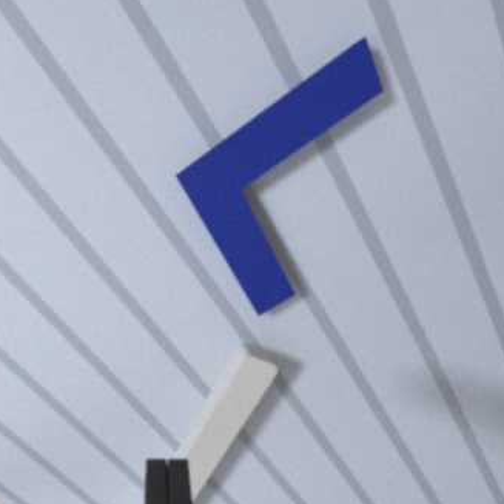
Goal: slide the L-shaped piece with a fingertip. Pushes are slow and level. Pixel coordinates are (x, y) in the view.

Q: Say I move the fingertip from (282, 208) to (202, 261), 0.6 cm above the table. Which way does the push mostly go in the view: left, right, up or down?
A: left

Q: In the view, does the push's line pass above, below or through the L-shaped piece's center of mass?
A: Below it

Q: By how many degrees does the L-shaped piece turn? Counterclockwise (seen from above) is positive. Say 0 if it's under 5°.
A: -25
